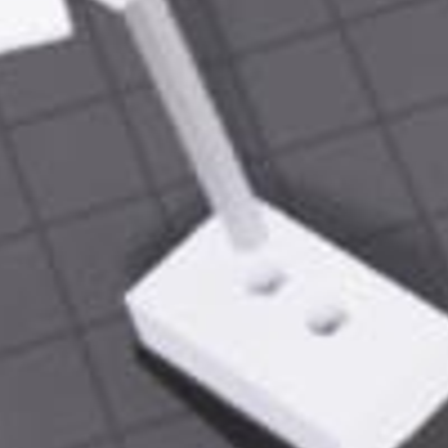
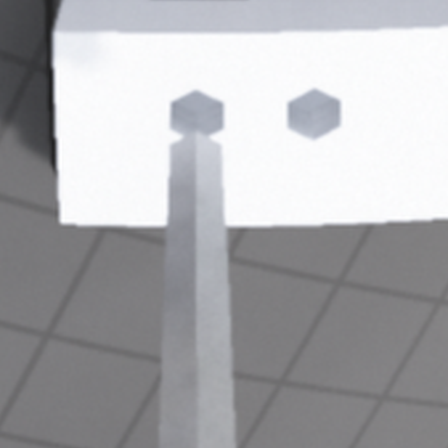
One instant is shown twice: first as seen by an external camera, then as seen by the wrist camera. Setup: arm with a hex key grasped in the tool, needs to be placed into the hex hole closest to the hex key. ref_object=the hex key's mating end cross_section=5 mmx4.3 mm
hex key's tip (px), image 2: [195, 154]
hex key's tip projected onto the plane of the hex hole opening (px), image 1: [265, 278]
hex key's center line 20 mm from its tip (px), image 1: [200, 128]
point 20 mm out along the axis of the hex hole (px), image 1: [222, 164]
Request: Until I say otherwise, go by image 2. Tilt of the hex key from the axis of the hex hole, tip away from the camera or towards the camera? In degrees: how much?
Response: 3° towards
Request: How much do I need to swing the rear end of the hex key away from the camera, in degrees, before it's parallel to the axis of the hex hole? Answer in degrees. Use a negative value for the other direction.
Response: -3
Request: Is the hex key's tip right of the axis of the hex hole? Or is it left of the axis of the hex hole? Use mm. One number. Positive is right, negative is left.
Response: 0.0
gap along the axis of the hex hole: 7.2 mm
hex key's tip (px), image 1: [250, 238]
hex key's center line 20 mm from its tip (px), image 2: [196, 303]
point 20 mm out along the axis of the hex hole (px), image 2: [195, 237]
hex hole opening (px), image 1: [265, 279]
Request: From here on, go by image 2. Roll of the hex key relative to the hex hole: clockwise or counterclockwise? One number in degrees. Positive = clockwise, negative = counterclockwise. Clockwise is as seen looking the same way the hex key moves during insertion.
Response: 0
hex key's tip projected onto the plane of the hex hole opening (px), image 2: [196, 115]
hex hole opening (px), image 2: [196, 116]
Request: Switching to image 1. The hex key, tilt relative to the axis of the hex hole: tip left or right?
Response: right
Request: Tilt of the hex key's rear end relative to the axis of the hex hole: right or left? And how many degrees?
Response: 3° left
